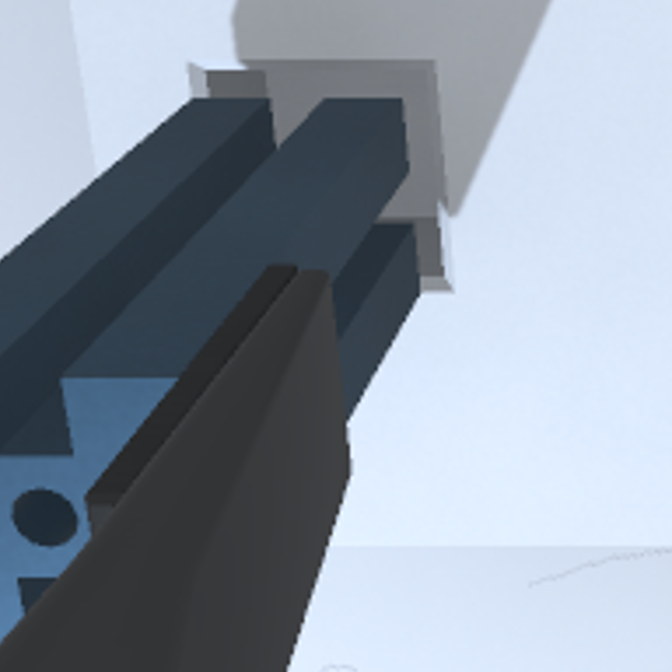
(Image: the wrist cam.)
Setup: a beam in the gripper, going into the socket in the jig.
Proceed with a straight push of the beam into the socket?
Yes. It's lined up and straight, so guide it straight in.
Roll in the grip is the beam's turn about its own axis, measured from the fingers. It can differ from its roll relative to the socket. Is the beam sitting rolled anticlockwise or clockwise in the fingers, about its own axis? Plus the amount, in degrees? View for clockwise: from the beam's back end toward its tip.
0°
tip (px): (309, 197)
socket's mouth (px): (324, 179)
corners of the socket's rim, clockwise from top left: (201, 72), (423, 72), (442, 281), (229, 281)
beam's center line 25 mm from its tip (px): (232, 290)
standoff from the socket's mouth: 5.8 mm
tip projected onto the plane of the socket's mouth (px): (324, 179)
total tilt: 0°
